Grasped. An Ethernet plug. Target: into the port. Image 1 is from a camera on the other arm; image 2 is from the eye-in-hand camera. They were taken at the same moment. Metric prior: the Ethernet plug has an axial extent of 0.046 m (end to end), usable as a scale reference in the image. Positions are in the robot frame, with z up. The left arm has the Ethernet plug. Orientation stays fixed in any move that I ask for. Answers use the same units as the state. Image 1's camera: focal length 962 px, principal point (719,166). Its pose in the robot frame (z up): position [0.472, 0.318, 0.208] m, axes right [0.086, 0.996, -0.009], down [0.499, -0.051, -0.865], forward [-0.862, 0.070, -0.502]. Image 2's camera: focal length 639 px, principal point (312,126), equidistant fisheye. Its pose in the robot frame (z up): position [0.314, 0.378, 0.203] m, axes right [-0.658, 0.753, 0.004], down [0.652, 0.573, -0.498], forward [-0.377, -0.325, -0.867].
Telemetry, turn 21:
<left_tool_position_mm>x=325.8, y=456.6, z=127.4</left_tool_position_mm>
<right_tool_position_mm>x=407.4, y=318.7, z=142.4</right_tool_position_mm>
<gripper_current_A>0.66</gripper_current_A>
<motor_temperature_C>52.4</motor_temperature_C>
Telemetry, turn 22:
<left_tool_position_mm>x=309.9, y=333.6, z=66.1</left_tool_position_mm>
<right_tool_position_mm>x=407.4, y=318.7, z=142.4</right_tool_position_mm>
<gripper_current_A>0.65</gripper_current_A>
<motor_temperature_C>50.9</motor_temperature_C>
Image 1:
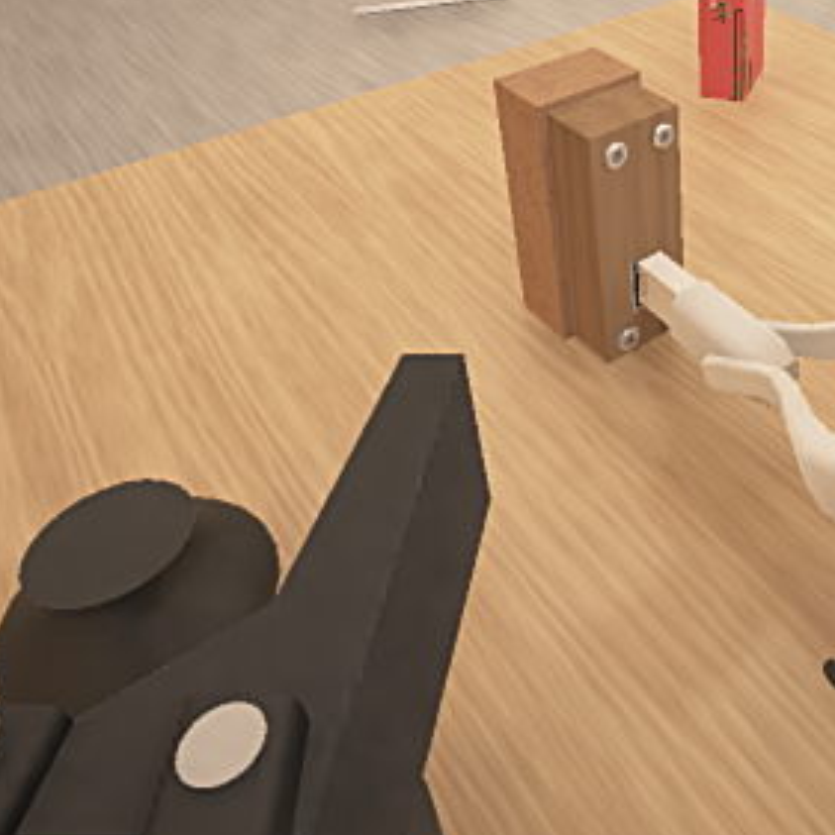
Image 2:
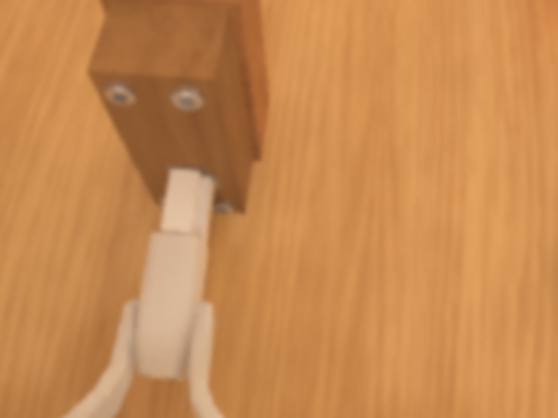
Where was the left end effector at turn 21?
x=325.8, y=456.6, z=127.4
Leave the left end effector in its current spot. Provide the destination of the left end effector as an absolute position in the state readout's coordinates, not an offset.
x=309.9, y=333.6, z=66.1
